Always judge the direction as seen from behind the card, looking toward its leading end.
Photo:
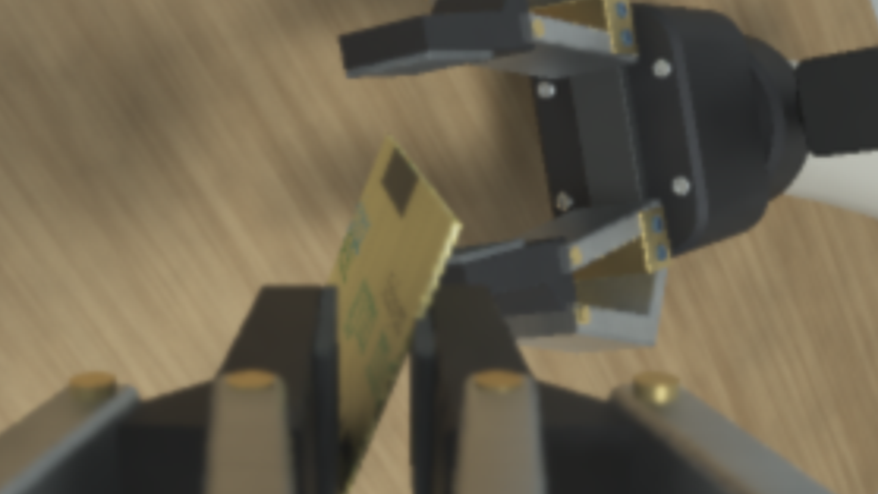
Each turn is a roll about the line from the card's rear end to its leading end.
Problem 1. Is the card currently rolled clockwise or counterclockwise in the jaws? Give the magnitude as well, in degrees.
clockwise, 22°
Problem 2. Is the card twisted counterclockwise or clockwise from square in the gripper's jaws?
clockwise
